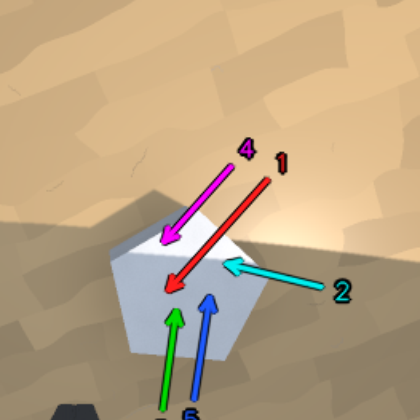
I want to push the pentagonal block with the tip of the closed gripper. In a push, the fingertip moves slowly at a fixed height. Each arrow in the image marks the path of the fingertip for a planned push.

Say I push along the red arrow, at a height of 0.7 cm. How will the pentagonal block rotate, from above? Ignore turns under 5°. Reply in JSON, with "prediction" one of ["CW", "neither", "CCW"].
{"prediction": "neither"}
